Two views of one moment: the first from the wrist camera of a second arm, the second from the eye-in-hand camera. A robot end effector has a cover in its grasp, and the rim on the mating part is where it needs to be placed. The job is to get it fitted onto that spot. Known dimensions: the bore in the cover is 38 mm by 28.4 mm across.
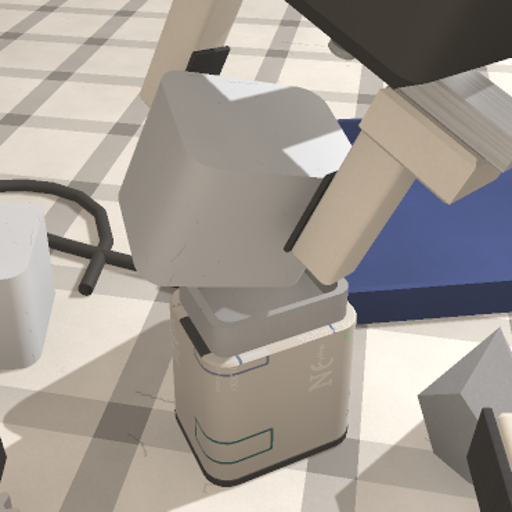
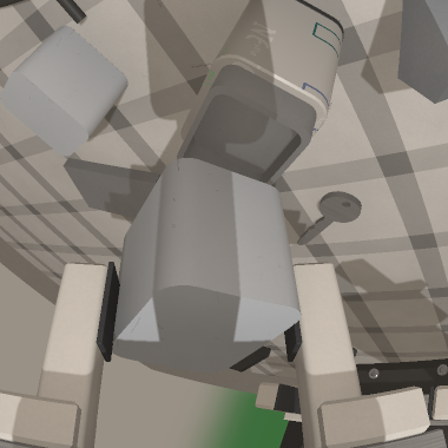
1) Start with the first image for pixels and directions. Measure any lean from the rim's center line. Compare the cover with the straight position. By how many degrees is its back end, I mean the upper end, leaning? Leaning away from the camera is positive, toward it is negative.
-9°

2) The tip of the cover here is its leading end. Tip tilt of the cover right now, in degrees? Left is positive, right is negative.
+21°

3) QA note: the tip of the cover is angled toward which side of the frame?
Left

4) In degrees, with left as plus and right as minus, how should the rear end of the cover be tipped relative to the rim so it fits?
+21°

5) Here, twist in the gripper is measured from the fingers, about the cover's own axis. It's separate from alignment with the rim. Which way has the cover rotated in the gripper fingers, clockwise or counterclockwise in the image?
Clockwise

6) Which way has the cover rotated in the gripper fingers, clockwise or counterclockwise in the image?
Clockwise

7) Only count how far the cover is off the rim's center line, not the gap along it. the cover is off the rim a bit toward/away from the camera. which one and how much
toward, 6 mm

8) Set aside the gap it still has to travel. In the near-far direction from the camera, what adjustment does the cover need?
Move it farther from the camera.

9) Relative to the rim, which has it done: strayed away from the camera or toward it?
toward

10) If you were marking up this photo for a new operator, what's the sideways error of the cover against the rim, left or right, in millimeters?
Left, 13 mm

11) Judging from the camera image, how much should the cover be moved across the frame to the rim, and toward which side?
13 mm toward the right

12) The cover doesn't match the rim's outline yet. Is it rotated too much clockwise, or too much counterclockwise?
It's rotated too much clockwise.

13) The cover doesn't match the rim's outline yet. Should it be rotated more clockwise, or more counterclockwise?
It should be rotated more counterclockwise.

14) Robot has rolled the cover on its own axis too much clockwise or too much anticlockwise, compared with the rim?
clockwise
